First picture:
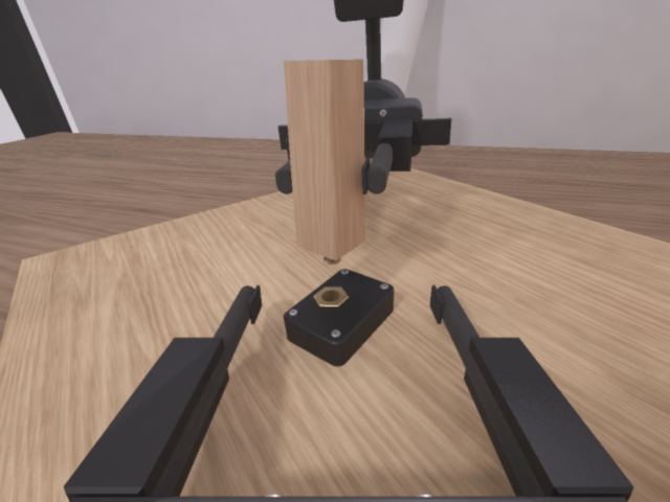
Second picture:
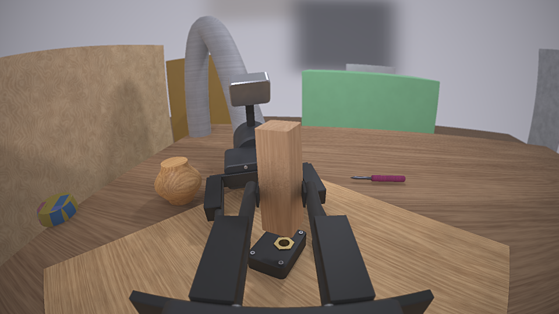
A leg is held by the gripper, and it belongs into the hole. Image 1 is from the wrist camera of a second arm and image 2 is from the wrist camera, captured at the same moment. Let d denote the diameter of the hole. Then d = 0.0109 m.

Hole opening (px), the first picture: [331, 295]
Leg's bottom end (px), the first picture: [332, 260]
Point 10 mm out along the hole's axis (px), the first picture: [329, 281]
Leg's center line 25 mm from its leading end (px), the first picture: [330, 219]
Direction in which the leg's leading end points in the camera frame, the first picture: [0.02, 0.88, 0.48]
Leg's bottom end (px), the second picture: [283, 234]
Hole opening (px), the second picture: [284, 242]
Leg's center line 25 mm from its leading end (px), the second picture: [282, 211]
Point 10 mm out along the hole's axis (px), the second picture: [284, 235]
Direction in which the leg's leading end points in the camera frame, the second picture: [0.05, 0.92, 0.39]
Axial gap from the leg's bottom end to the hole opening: 18.3 mm
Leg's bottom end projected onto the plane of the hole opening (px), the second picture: [284, 248]
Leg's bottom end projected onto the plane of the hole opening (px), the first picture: [334, 287]
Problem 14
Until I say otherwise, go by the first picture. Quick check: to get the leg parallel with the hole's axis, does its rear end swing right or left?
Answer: Left
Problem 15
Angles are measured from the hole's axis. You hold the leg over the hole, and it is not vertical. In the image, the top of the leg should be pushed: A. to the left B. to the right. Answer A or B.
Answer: A
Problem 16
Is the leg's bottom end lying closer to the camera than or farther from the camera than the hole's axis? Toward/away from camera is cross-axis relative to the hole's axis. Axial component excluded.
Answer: Farther
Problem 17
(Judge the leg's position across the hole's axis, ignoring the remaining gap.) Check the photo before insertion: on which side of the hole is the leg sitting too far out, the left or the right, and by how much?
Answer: The right, 2.3 mm
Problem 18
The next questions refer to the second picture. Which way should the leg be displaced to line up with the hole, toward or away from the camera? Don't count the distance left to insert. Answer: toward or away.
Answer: away
